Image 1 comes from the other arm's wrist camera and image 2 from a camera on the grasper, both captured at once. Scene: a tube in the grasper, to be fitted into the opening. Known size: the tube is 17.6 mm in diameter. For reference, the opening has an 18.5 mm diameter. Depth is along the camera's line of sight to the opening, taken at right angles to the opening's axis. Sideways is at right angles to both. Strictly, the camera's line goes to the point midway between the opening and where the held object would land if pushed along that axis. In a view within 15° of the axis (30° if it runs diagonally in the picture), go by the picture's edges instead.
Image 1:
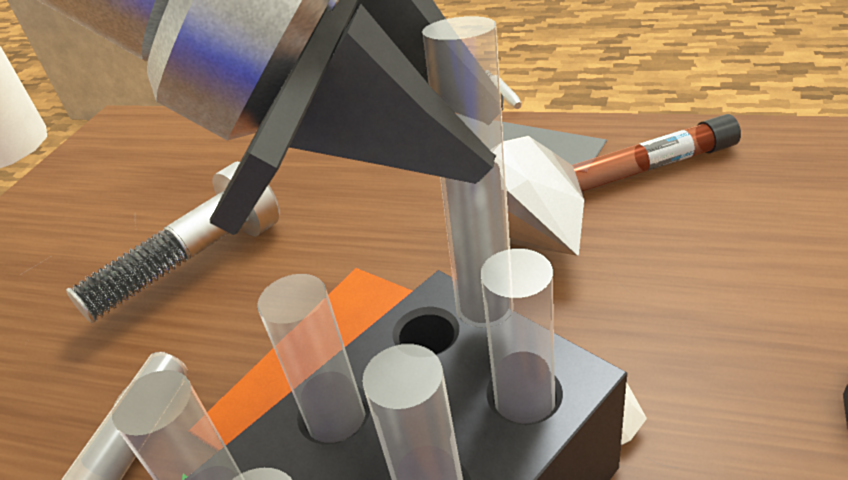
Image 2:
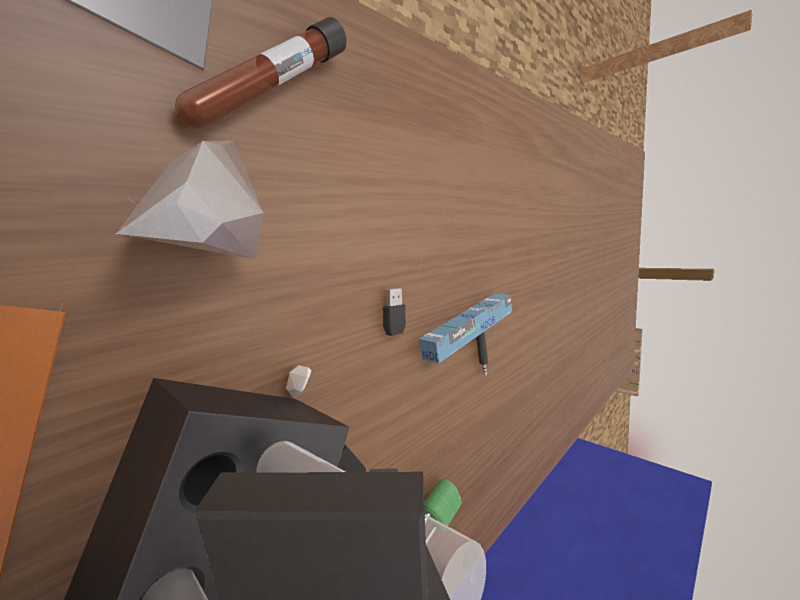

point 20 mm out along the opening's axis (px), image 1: [417, 287]
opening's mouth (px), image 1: [425, 331]
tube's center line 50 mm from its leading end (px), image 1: [471, 167]
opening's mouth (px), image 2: [212, 482]
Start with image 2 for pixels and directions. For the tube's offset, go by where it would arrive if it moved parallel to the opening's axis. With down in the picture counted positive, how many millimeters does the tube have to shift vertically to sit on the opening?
18.7 mm
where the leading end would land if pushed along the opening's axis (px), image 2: [264, 453]
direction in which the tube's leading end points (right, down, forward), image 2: [-0.69, 0.03, 0.72]
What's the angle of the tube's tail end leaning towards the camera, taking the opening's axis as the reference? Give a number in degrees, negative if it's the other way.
6
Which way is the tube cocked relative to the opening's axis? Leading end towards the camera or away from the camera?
away
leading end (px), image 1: [485, 310]
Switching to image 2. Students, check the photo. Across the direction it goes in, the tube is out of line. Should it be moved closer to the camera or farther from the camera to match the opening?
Closer
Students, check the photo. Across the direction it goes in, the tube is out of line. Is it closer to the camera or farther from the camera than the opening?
Farther
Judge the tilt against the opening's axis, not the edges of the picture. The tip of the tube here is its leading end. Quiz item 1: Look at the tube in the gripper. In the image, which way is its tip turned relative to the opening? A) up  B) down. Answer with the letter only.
B
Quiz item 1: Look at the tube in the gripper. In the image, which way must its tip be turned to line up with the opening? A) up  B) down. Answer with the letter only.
A
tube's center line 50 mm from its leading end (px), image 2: [356, 515]
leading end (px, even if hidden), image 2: [278, 464]
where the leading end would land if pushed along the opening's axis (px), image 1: [487, 335]
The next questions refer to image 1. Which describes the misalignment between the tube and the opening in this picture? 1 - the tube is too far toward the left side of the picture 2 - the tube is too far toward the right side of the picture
2
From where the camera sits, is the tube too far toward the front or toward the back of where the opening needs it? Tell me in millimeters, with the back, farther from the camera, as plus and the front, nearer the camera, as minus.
-5.7 mm
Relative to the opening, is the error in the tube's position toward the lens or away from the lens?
Toward the lens
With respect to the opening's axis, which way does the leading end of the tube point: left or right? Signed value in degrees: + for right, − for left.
-1
